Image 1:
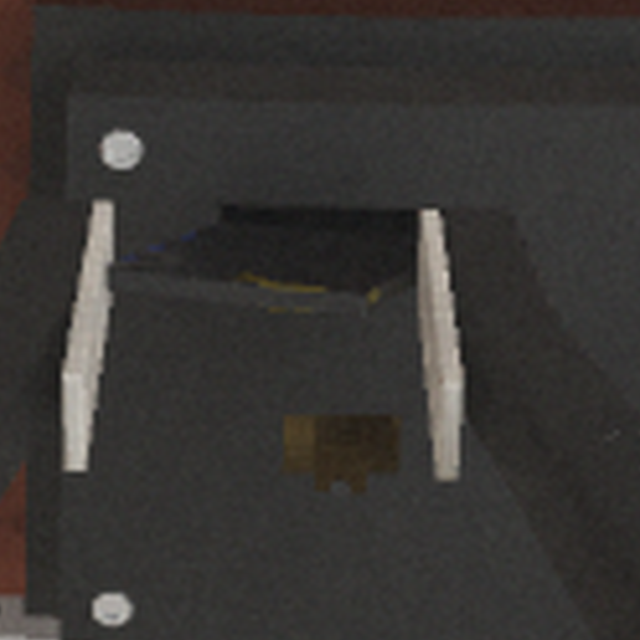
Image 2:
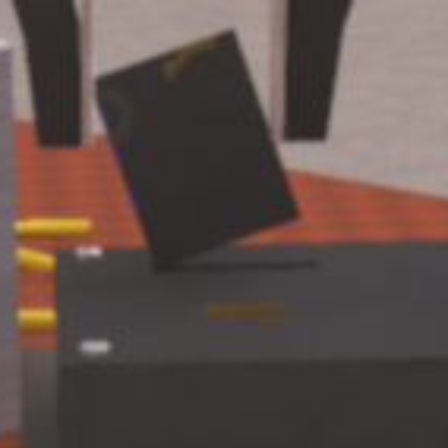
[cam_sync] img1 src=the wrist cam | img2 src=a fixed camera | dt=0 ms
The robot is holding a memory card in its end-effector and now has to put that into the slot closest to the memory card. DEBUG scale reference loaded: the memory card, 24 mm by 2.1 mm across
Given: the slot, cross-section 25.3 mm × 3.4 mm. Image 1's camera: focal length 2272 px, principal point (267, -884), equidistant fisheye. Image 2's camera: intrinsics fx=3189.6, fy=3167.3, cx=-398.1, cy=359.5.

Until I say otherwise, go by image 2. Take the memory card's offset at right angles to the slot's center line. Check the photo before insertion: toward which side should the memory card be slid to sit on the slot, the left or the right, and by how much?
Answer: The right, 1.1 mm
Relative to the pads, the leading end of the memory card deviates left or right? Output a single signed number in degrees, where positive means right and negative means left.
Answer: 18.7
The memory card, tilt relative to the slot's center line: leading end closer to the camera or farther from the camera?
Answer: Closer
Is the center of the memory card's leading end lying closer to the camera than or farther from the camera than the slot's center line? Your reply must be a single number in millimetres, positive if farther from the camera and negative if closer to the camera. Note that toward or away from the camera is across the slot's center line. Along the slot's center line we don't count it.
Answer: -0.6
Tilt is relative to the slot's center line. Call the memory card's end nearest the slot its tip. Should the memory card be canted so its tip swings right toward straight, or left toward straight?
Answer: Left
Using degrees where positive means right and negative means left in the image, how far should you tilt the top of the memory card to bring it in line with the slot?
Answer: 18.8°
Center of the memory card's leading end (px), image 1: (339, 241)
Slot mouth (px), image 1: (349, 226)
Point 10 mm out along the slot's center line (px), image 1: (352, 254)
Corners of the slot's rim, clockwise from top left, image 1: (222, 206), (477, 211), (476, 242), (221, 238)
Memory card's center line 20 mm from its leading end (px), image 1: (273, 272)
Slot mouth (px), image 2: (235, 266)
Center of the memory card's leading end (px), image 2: (227, 243)
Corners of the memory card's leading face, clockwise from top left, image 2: (154, 267), (301, 216), (302, 218), (155, 269)
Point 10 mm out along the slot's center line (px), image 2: (234, 205)
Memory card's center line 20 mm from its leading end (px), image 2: (185, 125)
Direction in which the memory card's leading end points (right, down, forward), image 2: [0.35, 0.93, 0.12]
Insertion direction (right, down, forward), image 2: [0.06, 0.95, 0.29]
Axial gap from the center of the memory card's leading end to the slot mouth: 4.0 mm
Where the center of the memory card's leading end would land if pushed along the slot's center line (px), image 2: (227, 267)
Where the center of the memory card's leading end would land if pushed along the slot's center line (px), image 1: (338, 230)
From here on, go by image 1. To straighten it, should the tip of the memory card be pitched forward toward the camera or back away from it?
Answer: The tip should be pitched forward toward the camera.
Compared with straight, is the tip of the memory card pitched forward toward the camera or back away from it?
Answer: The tip is pitched back away from the camera.
